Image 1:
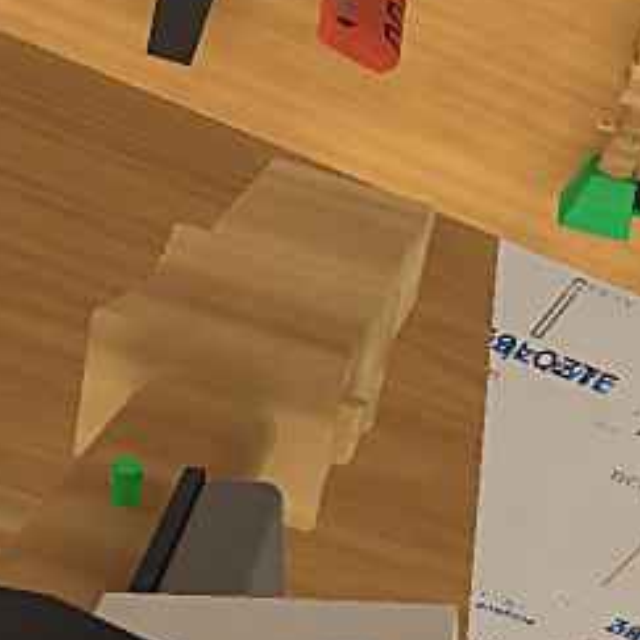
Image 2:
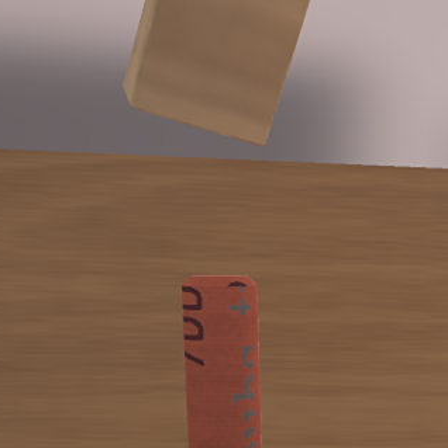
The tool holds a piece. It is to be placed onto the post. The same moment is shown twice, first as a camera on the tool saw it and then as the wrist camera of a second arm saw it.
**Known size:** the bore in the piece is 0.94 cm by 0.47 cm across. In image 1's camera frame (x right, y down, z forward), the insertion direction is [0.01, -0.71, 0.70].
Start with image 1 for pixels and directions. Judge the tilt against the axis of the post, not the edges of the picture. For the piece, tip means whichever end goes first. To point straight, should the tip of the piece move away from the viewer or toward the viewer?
toward
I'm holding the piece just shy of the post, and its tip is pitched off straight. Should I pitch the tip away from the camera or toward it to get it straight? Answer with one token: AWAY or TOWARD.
TOWARD
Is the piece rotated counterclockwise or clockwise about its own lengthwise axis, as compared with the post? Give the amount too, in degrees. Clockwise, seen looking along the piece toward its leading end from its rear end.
27° counterclockwise
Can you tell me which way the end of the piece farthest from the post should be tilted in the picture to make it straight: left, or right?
Right
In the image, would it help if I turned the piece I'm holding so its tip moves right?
No
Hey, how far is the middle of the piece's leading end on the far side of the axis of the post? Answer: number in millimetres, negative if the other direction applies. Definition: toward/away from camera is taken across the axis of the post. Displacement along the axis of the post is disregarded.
+6
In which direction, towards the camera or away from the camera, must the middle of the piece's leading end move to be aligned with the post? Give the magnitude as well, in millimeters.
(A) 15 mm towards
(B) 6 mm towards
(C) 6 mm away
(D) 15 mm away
B
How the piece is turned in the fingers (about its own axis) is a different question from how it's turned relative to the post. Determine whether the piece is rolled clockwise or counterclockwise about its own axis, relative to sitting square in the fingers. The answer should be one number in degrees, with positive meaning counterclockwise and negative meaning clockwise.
-12
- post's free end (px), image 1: (357, 51)
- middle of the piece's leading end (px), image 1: (344, 232)
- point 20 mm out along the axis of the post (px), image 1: (338, 196)
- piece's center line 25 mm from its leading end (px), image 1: (249, 360)
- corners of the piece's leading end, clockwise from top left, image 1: (273, 154), (437, 204), (414, 307), (255, 258)
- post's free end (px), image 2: (218, 276)
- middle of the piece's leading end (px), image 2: (193, 117)
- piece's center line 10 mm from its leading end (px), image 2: (217, 34)
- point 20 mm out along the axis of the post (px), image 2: (212, 99)
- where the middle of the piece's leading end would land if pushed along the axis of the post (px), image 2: (199, 272)
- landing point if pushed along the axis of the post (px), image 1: (361, 100)
